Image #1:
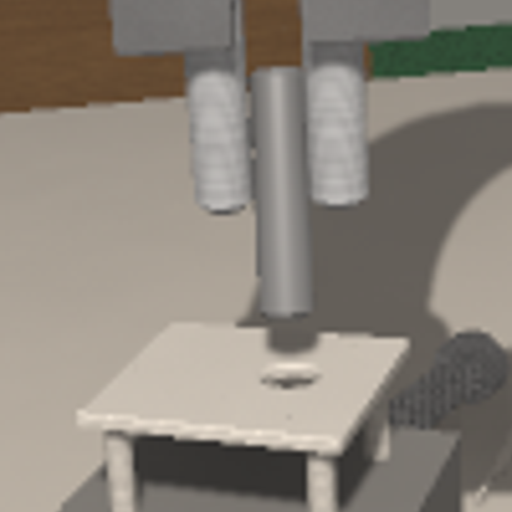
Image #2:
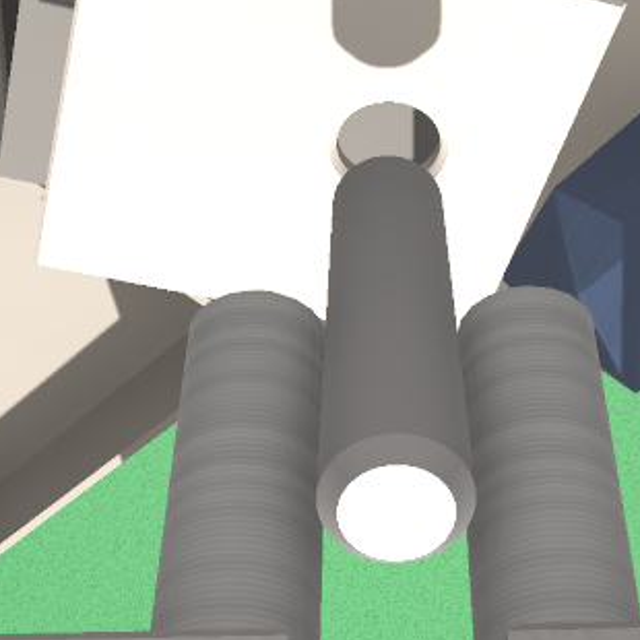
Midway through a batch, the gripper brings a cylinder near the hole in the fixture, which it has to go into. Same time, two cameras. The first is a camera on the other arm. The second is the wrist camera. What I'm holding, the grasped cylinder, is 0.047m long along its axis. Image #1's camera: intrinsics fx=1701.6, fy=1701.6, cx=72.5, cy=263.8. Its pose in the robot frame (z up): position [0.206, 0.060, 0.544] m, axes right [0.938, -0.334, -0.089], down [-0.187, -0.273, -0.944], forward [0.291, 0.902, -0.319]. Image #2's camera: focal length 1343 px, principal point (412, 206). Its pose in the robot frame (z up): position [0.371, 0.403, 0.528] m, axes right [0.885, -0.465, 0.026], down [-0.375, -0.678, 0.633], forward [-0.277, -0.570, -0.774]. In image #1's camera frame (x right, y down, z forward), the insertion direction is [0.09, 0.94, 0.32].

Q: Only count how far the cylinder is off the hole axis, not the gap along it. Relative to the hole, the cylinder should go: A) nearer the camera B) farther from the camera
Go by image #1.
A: A

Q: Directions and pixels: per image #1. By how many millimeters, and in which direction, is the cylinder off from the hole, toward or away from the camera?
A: 2 mm away from the camera

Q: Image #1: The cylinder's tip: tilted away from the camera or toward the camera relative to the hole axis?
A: toward

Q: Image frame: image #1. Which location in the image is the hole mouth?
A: (290, 375)

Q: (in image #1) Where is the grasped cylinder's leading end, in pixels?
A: (286, 317)

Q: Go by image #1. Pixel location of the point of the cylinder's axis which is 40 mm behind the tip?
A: (278, 103)

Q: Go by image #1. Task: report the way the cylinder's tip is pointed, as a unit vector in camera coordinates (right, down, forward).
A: [0.05, 0.99, 0.09]

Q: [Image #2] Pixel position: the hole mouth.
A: (388, 148)

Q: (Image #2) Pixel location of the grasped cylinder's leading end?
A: (387, 199)

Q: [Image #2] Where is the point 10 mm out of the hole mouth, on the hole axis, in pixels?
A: (389, 211)

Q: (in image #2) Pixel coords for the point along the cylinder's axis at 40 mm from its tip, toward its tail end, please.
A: (394, 451)

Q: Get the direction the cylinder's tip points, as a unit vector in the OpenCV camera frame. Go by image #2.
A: [-0.03, -0.43, 0.90]

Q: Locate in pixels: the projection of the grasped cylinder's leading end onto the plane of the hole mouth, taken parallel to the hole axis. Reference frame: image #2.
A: (386, 132)

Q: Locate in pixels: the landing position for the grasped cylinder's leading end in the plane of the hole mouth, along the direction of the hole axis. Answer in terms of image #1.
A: (289, 370)
